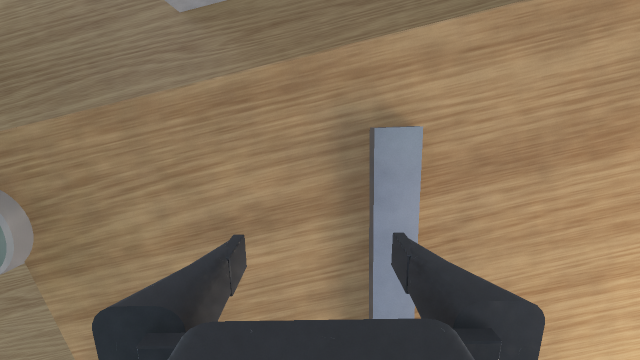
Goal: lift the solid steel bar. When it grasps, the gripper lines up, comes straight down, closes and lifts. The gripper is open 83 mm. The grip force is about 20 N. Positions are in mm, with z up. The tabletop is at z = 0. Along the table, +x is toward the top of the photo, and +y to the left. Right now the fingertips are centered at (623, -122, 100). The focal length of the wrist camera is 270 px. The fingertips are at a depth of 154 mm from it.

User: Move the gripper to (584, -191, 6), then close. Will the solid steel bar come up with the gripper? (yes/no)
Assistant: yes

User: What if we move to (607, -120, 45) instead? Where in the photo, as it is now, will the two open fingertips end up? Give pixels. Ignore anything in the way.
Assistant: (262, 236) and (368, 235)

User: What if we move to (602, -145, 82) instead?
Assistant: (290, 268) and (417, 266)

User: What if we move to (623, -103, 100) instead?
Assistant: (211, 251) and (357, 249)

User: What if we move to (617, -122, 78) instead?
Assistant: (255, 243) and (382, 241)

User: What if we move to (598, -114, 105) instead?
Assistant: (231, 294) and (376, 292)

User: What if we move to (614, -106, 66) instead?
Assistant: (236, 240) and (355, 238)

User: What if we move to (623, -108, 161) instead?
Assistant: (161, 333) and (398, 329)

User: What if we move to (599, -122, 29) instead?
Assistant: (269, 237) and (367, 236)
